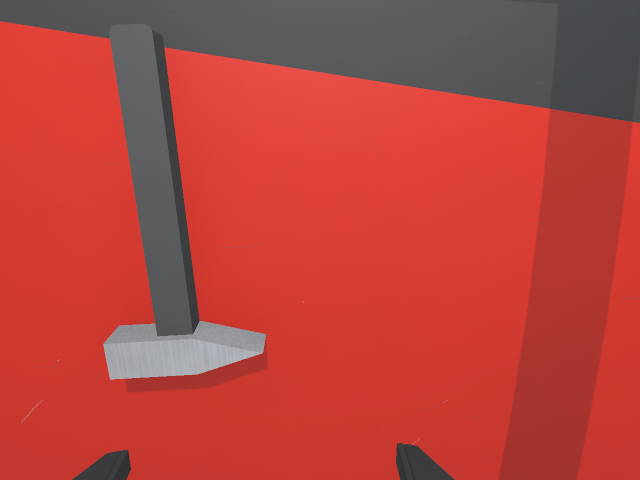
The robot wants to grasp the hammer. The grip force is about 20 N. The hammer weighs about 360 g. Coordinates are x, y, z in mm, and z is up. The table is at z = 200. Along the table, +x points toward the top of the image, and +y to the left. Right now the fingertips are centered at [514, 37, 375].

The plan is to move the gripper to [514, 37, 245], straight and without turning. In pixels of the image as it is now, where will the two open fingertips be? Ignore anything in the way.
[223, 271] and [346, 270]

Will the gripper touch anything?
No
